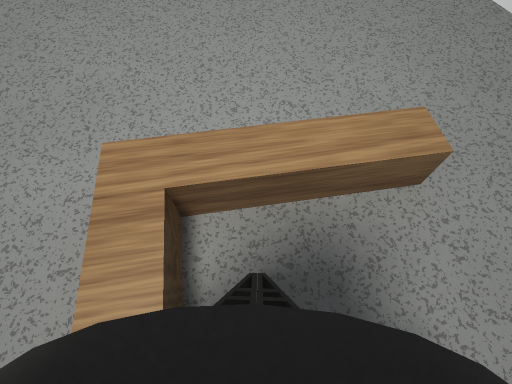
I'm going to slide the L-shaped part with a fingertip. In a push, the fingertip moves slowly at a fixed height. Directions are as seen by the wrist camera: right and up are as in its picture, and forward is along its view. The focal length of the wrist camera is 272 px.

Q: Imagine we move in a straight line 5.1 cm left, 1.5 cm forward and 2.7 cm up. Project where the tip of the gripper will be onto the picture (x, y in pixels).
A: (138, 207)

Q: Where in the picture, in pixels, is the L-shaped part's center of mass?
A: (244, 188)

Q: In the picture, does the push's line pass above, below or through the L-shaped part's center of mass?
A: Below it

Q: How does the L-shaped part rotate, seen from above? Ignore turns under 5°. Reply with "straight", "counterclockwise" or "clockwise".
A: clockwise
